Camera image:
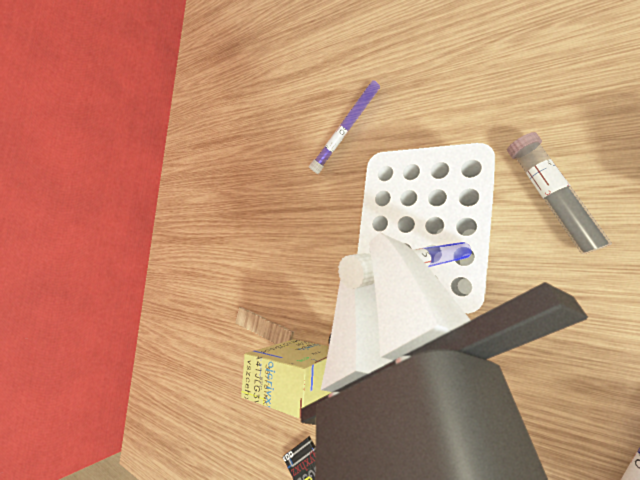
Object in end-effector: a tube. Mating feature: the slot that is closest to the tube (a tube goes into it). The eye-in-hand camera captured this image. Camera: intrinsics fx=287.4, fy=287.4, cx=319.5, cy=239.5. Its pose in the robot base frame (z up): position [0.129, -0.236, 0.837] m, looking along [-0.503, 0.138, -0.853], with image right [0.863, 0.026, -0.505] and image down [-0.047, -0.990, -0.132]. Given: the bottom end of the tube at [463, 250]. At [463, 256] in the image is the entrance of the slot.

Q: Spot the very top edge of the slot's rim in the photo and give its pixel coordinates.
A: [463, 246]
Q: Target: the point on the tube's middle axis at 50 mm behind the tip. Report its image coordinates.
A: [423, 257]
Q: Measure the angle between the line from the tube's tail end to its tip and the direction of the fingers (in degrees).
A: 59.8°
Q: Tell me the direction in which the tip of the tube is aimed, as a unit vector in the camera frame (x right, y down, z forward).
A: [0.75, -0.06, 0.66]
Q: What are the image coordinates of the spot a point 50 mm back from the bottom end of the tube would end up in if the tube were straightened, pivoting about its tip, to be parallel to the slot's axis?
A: [455, 239]
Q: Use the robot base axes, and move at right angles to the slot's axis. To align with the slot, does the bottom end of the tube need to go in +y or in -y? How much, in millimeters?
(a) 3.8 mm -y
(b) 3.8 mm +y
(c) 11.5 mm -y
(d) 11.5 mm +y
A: a
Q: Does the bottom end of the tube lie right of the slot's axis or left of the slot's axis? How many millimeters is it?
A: right, 0.3 mm
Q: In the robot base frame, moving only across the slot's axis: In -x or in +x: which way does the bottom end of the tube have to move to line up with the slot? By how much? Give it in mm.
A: -x, 0.2 mm
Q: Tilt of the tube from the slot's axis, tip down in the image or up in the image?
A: up
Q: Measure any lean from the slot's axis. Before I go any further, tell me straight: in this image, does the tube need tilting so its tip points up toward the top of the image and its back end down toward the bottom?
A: No
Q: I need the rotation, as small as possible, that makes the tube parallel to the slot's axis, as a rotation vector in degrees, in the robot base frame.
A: [-10, 18, 0]
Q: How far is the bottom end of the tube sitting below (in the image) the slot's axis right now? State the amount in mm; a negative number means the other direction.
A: -3.8
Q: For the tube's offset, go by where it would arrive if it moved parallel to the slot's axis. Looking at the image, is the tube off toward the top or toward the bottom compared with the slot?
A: It's off toward the top of the image.
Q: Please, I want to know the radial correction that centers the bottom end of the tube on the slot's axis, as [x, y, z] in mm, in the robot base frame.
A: [-0.2, -3.8, 0.0]
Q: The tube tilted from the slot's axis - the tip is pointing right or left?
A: right
